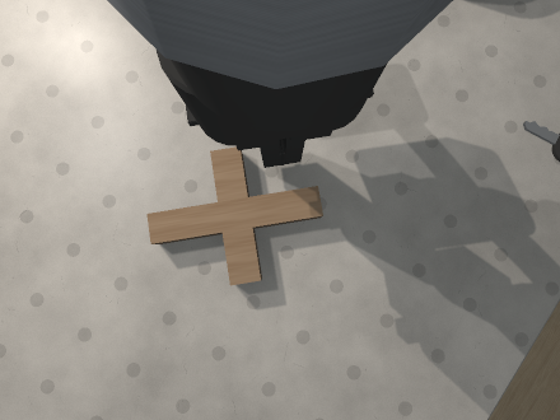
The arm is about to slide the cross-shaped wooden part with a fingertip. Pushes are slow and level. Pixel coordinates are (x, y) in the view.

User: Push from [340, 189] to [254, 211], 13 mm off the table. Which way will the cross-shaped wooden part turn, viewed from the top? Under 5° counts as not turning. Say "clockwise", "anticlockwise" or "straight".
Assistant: straight
